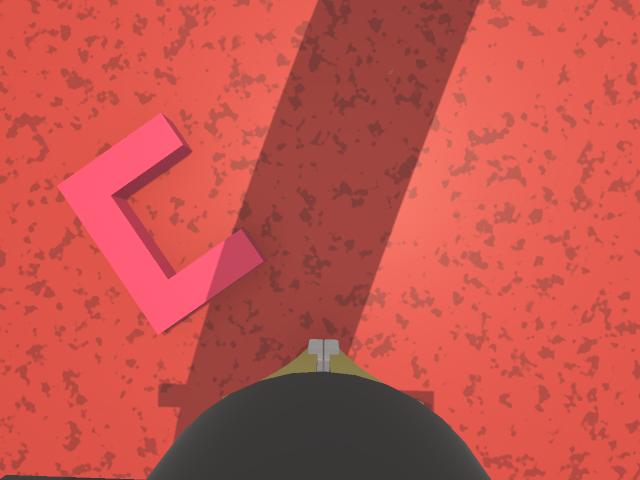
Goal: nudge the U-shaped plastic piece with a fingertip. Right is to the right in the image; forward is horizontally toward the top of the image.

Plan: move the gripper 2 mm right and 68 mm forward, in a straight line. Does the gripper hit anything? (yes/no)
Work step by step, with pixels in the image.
Path of the gripper's tip: (323, 356) to (326, 218)
Height above the table: 7 mm to 7 mm
Nothing is in the way.
Answer: no
